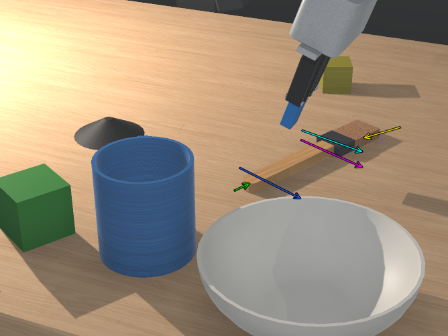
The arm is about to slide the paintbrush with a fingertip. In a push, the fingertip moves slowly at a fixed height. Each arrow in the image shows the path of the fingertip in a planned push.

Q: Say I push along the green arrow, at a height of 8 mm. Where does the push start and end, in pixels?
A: From (234, 190) to (248, 183)

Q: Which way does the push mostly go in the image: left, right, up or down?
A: right

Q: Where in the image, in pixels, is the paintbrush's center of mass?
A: (320, 151)

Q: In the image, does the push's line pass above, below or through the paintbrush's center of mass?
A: Through it

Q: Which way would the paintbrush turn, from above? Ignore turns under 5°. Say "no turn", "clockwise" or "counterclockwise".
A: no turn
